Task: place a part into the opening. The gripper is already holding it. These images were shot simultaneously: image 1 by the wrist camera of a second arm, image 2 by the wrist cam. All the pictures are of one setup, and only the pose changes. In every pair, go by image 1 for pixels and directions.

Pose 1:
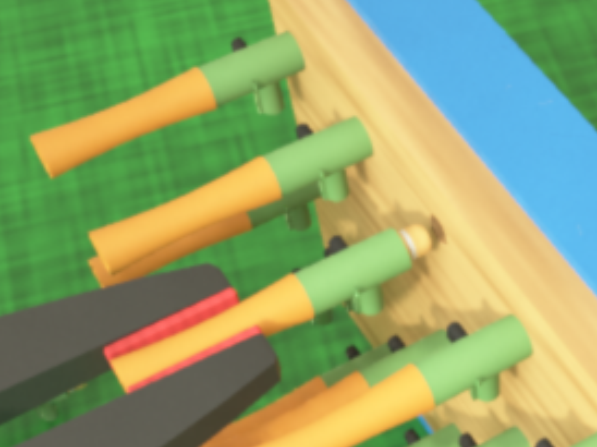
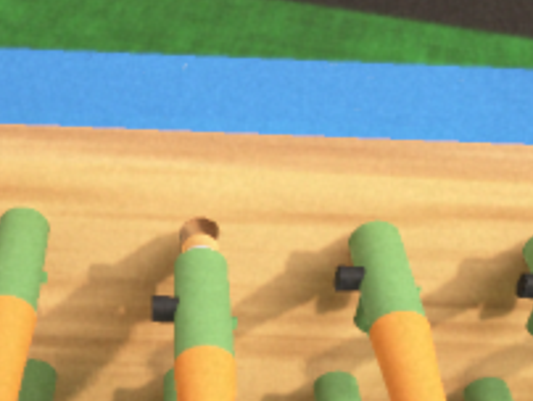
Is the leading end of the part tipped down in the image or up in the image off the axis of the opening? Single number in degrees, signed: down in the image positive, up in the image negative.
0
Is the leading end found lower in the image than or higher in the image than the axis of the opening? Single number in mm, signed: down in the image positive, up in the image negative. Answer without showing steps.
0.0
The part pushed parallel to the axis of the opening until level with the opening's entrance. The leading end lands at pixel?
(438, 230)

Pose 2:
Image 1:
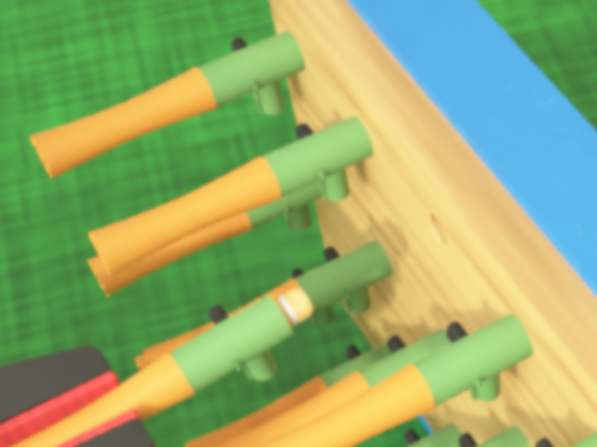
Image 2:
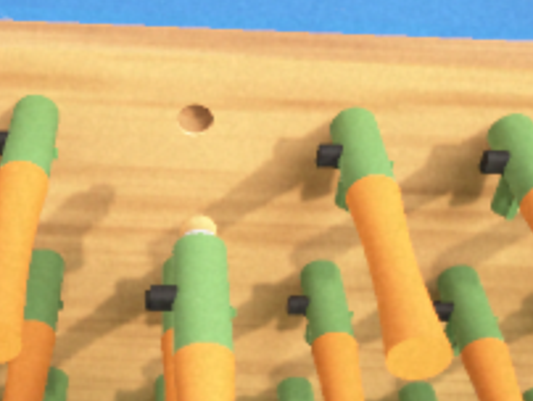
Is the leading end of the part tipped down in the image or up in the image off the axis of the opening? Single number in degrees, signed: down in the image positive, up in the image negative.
-5
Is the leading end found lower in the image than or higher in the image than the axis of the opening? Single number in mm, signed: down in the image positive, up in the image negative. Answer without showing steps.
+0.8
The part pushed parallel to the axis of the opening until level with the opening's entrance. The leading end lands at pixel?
(438, 235)

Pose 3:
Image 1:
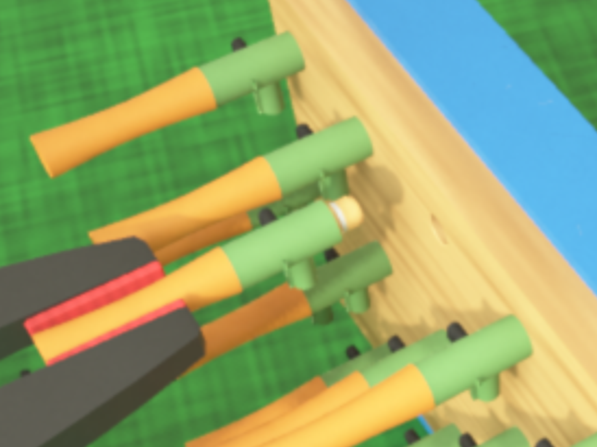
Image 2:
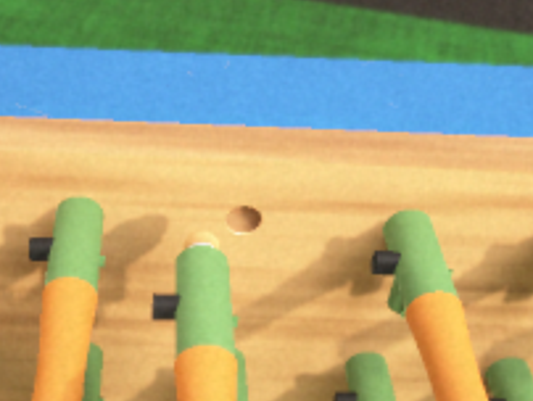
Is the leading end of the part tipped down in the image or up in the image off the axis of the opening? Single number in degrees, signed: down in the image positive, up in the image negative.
0
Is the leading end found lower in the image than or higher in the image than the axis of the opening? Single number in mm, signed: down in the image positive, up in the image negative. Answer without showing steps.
-9.1
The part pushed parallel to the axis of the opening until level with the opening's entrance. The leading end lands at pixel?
(413, 182)

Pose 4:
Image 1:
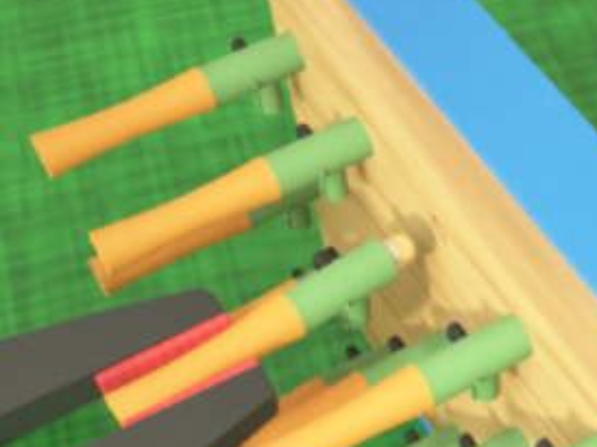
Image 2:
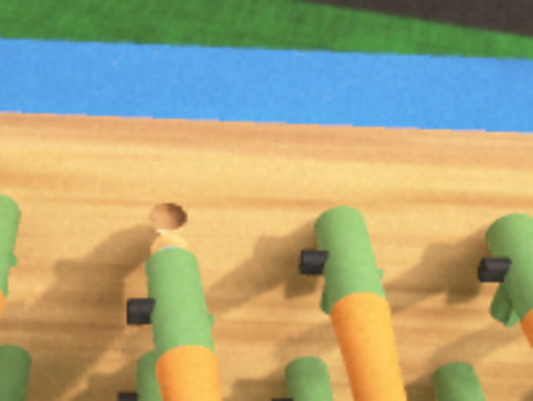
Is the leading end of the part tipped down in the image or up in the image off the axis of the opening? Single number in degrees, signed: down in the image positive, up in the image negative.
-5
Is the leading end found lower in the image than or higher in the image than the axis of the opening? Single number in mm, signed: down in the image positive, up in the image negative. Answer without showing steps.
+0.1
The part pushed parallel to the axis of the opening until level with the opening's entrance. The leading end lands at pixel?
(438, 230)
